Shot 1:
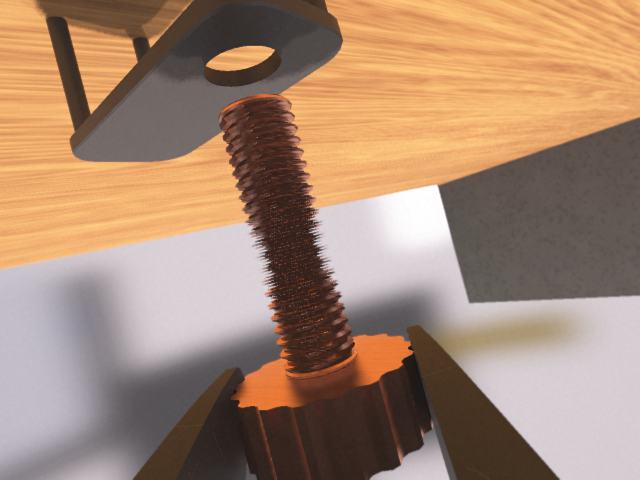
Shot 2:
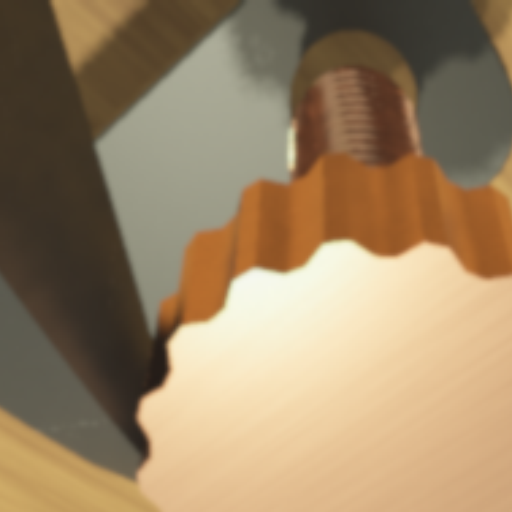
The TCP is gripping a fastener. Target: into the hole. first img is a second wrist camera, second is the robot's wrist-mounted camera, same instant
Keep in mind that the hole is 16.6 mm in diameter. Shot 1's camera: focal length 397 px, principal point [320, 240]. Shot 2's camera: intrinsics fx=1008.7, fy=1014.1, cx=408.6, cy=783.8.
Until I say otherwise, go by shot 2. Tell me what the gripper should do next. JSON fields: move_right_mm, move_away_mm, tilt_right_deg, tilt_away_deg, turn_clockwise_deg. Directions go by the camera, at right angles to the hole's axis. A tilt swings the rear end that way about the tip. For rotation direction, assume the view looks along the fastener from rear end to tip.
{"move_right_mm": 0.0, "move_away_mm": 0.0, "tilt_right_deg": 0, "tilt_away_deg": 0, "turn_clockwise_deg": 0}
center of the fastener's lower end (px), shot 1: [254, 109]
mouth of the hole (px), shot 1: [243, 68]
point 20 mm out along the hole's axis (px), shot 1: [267, 159]
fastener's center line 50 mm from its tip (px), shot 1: [315, 340]
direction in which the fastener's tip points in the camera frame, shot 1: [-0.26, -0.97, 0.02]
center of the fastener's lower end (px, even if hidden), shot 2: [355, 136]
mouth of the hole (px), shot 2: [353, 107]
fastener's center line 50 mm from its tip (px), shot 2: [370, 355]
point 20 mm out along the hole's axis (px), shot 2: [358, 175]
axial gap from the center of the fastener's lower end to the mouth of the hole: 9 mm
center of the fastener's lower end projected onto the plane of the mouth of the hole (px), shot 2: [353, 107]
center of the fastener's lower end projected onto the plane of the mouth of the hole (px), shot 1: [243, 67]
